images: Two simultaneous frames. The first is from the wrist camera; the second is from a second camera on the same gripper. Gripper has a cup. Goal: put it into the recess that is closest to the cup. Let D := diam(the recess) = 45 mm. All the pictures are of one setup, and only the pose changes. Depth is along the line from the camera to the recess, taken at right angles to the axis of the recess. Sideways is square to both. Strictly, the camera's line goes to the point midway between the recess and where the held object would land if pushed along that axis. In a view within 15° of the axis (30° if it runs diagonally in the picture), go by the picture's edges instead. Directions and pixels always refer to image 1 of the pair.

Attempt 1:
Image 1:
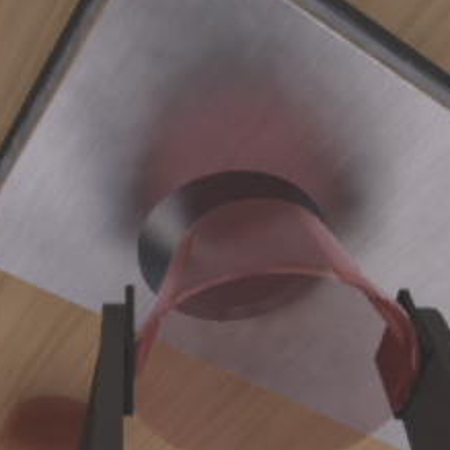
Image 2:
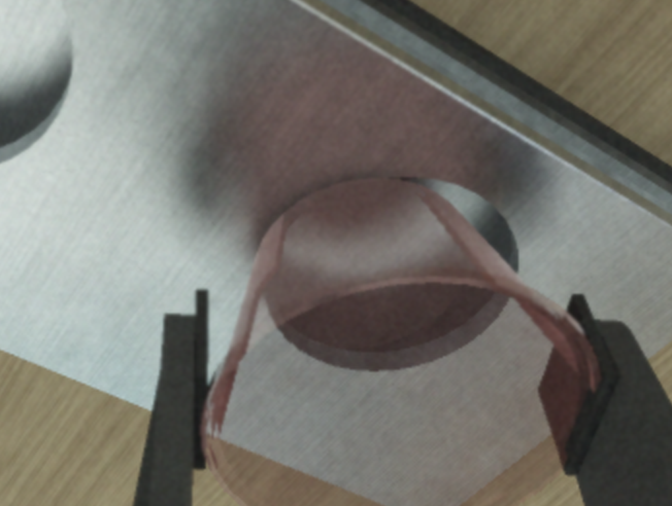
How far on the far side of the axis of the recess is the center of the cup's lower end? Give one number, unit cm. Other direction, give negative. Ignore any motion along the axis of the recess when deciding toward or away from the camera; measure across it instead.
+0.46
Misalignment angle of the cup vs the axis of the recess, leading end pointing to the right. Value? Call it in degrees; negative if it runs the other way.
+1.2

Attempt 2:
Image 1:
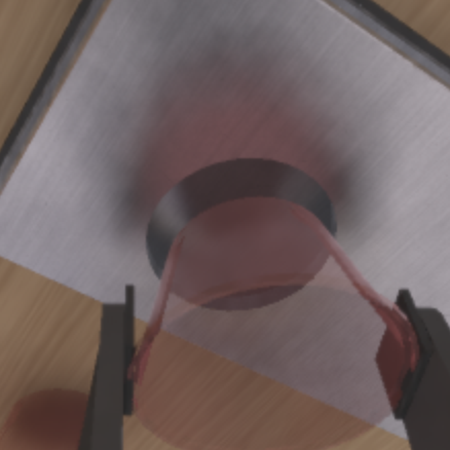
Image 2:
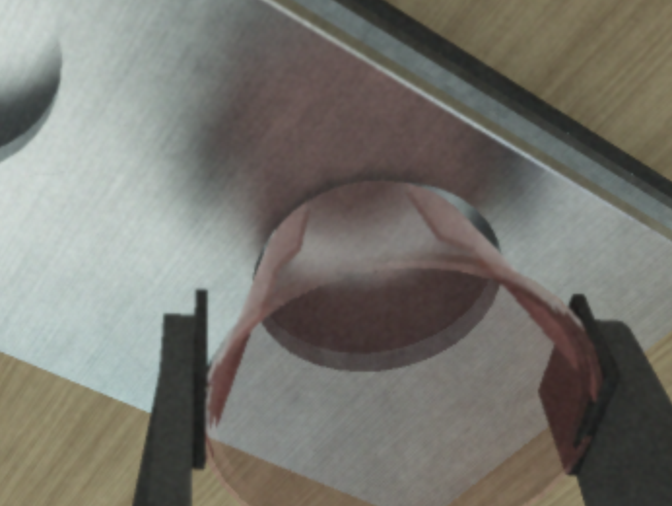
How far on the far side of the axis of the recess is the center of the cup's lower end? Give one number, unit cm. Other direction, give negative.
+0.46
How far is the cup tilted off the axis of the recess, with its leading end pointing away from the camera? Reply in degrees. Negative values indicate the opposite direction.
-3.8
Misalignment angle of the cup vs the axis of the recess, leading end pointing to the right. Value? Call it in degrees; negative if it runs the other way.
0.0

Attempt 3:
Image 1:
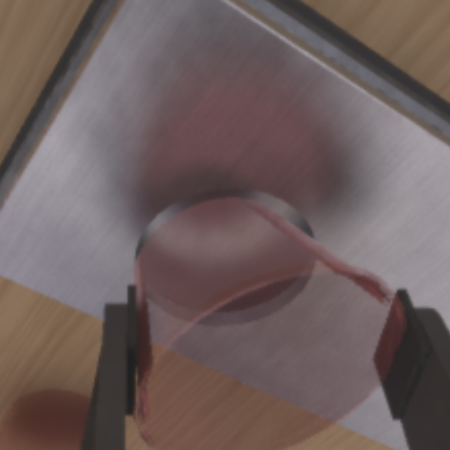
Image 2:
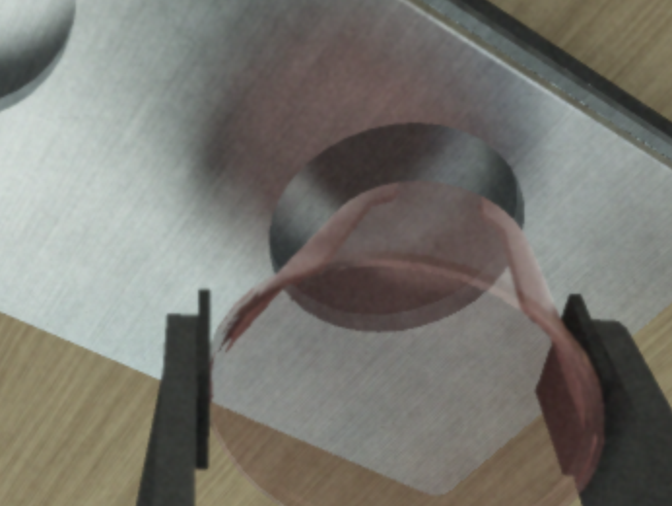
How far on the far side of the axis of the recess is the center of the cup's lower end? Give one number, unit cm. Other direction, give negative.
-0.51
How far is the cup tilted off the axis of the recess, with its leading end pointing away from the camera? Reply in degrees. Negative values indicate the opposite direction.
-3.0
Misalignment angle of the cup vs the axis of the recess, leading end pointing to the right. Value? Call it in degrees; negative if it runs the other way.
-16.9

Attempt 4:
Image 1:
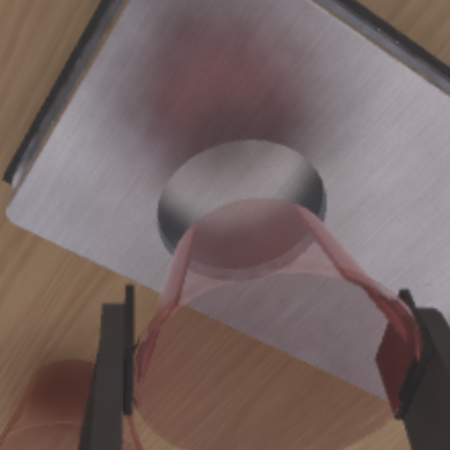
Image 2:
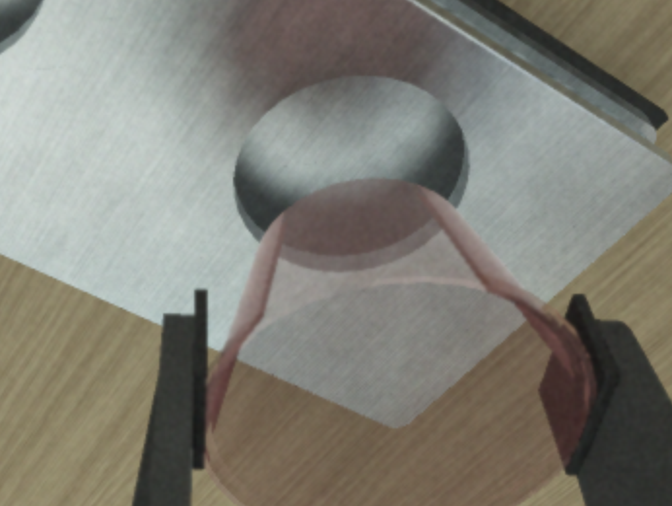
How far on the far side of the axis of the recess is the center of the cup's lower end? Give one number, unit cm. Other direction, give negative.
-0.21
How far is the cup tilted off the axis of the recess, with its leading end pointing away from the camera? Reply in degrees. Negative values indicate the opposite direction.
-0.2
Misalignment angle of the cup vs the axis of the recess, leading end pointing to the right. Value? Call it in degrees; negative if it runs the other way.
+0.2

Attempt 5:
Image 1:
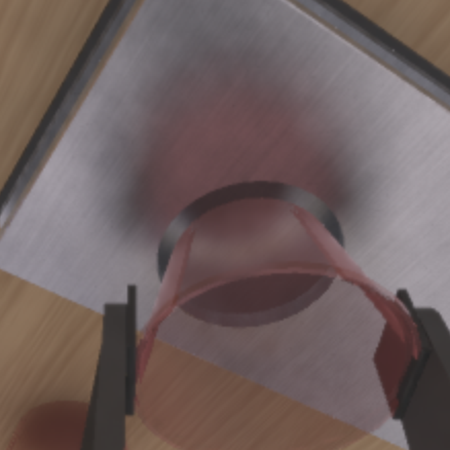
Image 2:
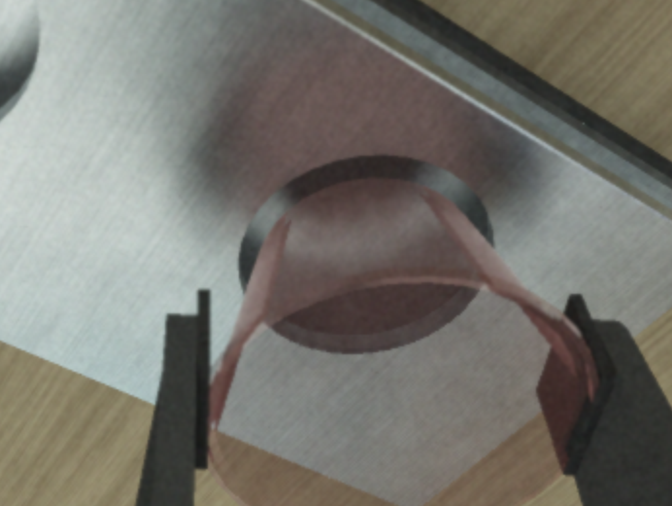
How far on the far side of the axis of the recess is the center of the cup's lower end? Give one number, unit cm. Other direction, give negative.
0.00
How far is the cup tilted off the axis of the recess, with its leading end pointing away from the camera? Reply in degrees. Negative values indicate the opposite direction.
0.0
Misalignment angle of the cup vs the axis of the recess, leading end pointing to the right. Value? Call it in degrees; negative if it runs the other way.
0.0

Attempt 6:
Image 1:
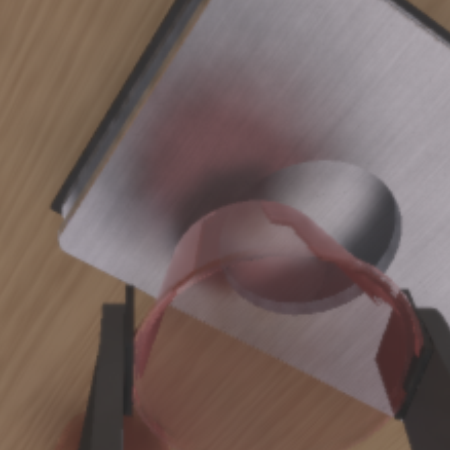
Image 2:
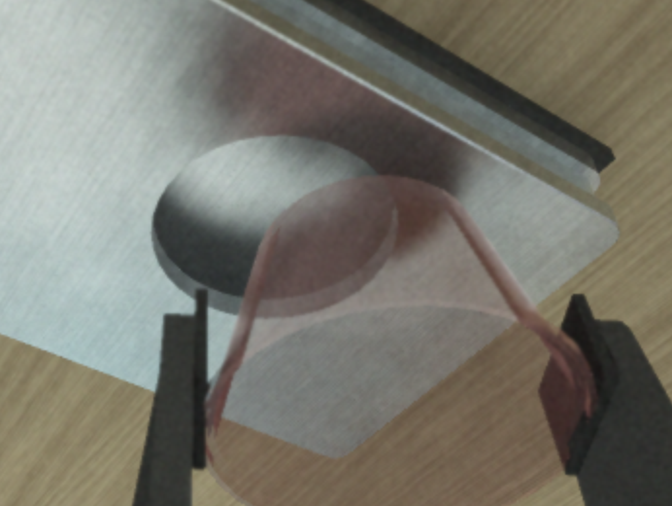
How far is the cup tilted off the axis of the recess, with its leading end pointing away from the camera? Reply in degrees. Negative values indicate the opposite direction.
0.0
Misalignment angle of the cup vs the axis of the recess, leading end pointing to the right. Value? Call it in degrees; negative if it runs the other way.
0.0
